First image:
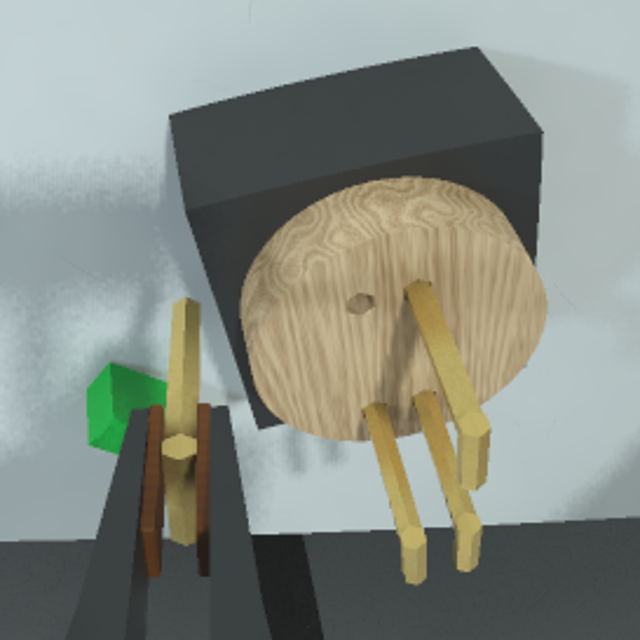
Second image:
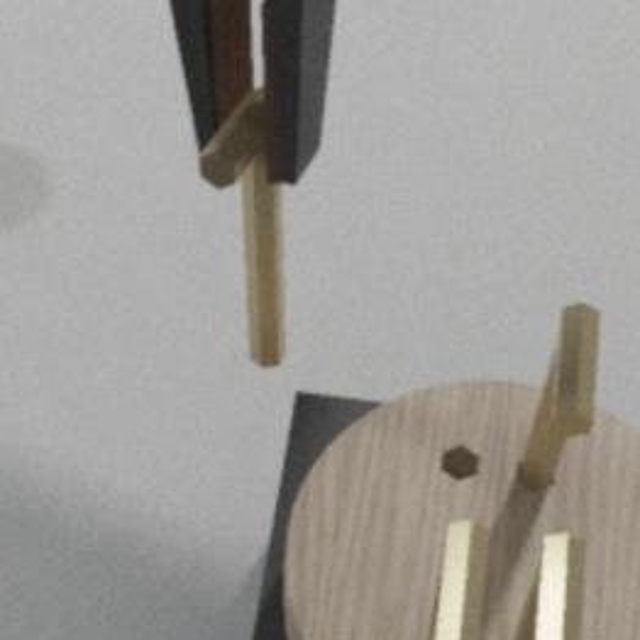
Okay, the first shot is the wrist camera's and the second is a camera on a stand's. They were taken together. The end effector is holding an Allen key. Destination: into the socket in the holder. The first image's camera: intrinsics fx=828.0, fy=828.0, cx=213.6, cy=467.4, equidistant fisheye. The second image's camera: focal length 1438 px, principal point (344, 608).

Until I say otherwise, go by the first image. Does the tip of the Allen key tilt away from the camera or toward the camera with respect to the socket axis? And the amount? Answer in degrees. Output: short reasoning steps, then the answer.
Tip at (187, 309)
50 mm back along its center line: (181, 445)
If it were straight, that would be at (212, 482)
The difference has a component of 37.2 px toward the camera
At about 3.0 px/mm, that's 37.2 / 3.0 = 12.4 mm
Its back end leans asin(12.4 / 50) = 14° that way, so its tip points away from the camera
=> Away, 14°
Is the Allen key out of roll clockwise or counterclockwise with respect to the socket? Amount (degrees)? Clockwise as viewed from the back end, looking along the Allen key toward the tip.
Clockwise, 12°
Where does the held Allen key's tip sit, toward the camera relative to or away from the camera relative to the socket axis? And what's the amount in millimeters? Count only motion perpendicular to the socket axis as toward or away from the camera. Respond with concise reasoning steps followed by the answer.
The first image: tip at (187, 309), socket at (360, 305)
The second image: tip at (267, 358), socket at (460, 462)
Let g be the gap along the axis, d the offset away from the first image's camera, and s the offset to the right in the first image
s ≈ -41.7 mm
In the first image it looks -12.6 mm out along the axis: 0.73 g + 0.68 d + 0.09 s = -12.6
In the second image it looks 12.9 mm out along the axis: 0.54 g - 0.84 d + 0.07 s = 12.9
Solving: g = 3.4 mm, d = -16.7 mm
=> Toward, 16.7 mm
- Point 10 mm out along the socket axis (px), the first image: (370, 333)
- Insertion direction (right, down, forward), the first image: [-0.12, -0.81, 0.57]
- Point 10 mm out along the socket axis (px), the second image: (466, 435)
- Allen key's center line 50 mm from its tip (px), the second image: (259, 138)
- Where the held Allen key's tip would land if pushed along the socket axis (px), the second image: (267, 368)
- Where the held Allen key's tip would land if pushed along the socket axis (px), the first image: (185, 299)
